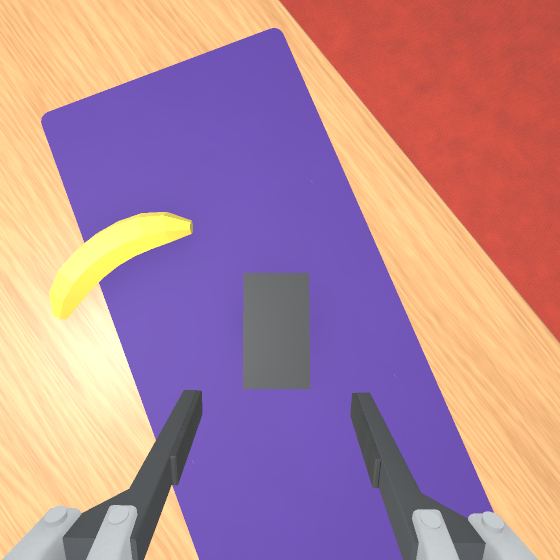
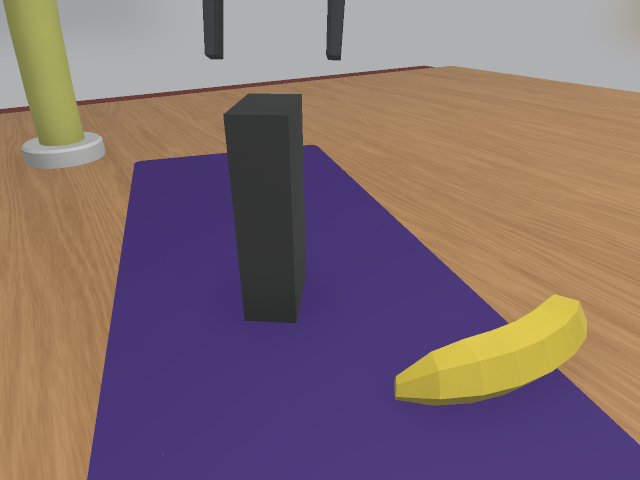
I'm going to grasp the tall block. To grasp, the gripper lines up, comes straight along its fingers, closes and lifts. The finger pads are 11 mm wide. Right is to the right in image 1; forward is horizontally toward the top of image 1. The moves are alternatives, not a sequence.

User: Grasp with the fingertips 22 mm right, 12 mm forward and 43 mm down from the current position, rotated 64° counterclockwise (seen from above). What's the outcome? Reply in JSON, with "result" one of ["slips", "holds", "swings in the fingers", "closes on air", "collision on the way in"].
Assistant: {"result": "slips"}

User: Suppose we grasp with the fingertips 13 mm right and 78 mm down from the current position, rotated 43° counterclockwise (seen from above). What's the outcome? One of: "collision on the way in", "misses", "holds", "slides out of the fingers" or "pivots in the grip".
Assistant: slides out of the fingers

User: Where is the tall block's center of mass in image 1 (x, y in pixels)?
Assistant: (276, 325)

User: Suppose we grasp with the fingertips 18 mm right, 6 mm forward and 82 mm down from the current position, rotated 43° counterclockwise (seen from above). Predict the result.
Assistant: It slips out as the fingers close.

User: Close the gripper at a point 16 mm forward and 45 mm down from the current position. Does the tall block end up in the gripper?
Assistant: Yes

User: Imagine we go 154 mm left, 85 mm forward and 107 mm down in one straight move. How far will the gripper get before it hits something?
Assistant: About 34 mm

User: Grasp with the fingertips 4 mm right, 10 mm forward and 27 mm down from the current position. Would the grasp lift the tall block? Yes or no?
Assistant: Yes

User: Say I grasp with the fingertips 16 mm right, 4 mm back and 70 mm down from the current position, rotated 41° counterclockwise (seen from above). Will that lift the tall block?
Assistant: No

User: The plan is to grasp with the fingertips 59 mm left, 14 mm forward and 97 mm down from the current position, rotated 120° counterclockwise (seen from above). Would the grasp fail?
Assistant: Yes

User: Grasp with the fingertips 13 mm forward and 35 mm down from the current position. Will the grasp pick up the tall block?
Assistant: Yes
